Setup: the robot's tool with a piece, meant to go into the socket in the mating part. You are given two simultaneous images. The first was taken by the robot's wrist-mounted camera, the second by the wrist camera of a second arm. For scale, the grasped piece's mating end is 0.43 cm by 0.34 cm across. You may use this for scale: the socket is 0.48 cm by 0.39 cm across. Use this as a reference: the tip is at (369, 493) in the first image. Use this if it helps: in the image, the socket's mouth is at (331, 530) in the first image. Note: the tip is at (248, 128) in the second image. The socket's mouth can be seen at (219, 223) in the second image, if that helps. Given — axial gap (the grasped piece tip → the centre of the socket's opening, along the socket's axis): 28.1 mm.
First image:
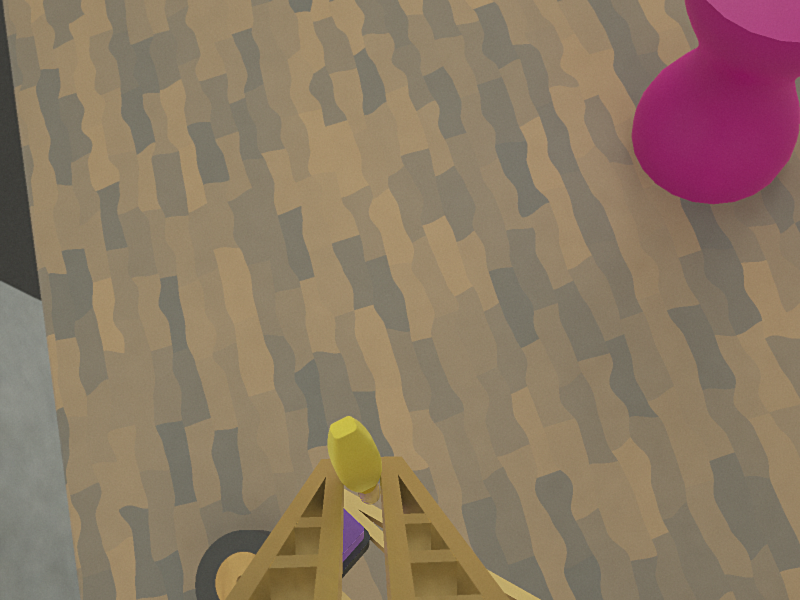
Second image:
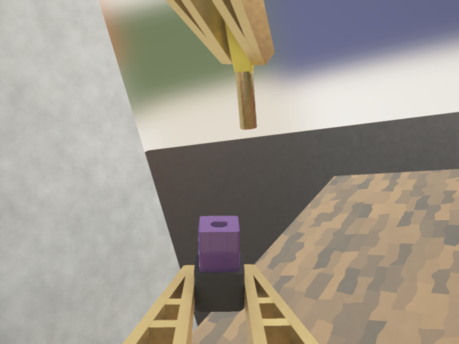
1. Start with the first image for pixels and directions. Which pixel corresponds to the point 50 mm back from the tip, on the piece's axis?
(347, 438)
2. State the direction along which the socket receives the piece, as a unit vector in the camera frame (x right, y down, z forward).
[-0.04, 0.44, 0.90]
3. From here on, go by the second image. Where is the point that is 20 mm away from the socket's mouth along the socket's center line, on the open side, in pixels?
(218, 154)
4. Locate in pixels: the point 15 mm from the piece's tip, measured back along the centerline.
(243, 67)
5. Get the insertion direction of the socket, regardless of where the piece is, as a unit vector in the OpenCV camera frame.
[0.00, 0.96, 0.29]
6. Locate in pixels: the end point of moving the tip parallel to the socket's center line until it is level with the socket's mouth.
(247, 229)
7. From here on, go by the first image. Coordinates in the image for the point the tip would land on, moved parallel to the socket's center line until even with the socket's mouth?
(368, 518)
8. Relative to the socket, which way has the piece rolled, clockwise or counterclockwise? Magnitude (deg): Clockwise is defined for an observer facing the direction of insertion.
Clockwise, 22°
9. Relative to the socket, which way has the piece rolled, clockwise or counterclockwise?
Clockwise
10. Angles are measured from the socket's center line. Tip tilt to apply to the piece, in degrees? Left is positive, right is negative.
+4°
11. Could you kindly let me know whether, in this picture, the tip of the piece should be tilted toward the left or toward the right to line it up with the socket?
The tip should be tilted toward the left.
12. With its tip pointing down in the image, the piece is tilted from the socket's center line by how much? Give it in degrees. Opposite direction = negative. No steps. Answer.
-3
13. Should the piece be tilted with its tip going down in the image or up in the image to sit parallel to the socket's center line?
Down
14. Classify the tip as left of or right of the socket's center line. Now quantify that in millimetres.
Right, 8.5 mm
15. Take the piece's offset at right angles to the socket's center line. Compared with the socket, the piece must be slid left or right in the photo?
Left
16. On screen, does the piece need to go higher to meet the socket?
No
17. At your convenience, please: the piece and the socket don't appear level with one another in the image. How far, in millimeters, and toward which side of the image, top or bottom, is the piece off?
Toward the top, 2.7 mm
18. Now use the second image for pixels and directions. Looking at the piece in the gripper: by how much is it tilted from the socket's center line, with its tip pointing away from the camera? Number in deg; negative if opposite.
-1
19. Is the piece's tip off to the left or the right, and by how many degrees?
The right, 5°
